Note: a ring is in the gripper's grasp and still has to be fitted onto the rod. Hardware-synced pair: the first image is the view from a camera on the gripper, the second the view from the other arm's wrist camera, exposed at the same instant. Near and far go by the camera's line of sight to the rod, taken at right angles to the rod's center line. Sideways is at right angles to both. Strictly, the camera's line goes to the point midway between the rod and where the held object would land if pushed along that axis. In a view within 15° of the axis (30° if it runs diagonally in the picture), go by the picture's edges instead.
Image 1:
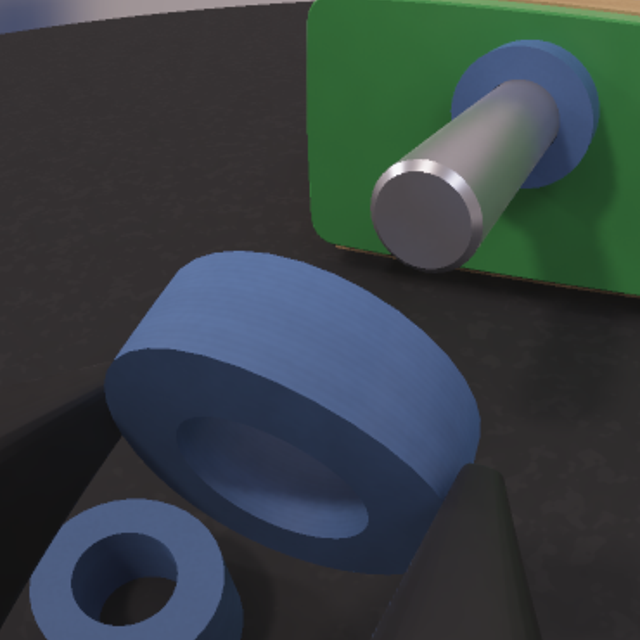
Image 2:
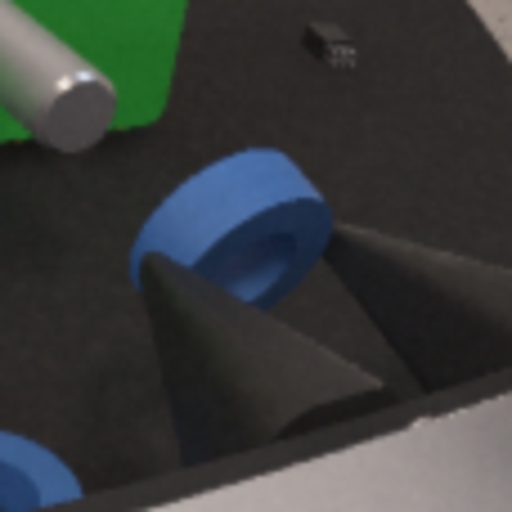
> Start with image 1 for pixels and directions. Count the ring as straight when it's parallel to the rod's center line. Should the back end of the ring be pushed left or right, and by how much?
Left, 11.0°
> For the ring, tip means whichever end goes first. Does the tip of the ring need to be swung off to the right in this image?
Yes.
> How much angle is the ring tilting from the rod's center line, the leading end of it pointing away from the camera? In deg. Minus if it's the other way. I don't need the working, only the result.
-9.3
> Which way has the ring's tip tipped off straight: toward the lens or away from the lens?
Toward the lens, by 9.3°.
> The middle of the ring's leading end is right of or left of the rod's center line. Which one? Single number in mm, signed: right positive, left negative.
+2.5
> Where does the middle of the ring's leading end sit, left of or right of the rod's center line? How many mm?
2.5 mm right
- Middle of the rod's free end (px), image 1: [421, 221]
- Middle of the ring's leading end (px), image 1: [313, 385]
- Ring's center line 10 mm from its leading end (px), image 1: [269, 482]
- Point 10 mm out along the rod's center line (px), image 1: [391, 253]
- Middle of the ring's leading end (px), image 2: [213, 223]
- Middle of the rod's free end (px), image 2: [80, 116]
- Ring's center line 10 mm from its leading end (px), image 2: [250, 271]
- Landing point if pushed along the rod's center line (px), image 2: [94, 116]
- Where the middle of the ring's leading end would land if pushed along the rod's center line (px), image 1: [443, 227]
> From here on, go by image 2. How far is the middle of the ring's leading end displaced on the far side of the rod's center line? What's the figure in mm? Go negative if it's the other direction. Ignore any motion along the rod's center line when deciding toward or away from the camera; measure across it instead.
+2.5
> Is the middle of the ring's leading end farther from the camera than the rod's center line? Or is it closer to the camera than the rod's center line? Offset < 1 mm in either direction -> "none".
Farther
